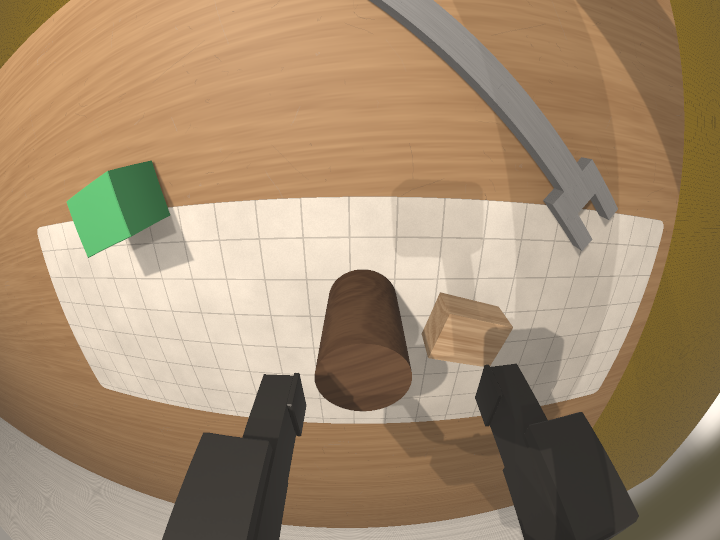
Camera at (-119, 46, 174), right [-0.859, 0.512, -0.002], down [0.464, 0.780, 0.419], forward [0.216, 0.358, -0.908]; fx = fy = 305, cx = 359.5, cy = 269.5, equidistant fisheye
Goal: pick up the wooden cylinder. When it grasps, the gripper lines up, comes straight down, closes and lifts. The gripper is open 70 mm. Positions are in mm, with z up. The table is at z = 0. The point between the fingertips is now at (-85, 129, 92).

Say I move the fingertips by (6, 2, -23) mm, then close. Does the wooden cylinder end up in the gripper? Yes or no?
Yes
